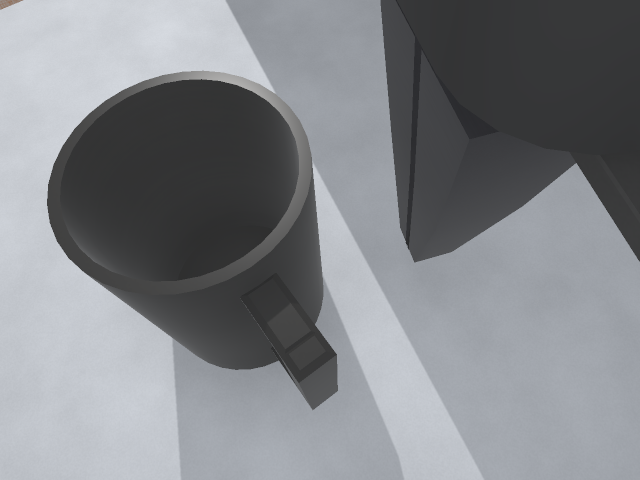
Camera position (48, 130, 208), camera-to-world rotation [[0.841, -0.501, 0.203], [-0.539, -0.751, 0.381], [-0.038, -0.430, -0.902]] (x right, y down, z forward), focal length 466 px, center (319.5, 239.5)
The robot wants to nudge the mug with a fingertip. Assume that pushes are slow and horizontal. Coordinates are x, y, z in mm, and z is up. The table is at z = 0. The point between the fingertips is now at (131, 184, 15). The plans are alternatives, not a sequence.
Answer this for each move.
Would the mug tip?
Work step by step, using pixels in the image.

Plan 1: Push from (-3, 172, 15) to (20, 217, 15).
Center of mass: (234, 265)
Path: (168, 440) to (172, 312)
The push is 15 mm up, and the edge of the base is 41 mm past the center of mass.
Tipping takes table friction over about 2.7, and most tables have less.
Answer: No.

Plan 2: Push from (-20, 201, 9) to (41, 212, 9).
Center of mass: (234, 265)
Path: (107, 397) to (225, 299)
The push is 9 mm up, and the edge of the base is 36 mm past the center of mass.
Tipping takes table friction over about 4.0, and most tables have less.
Answer: No.
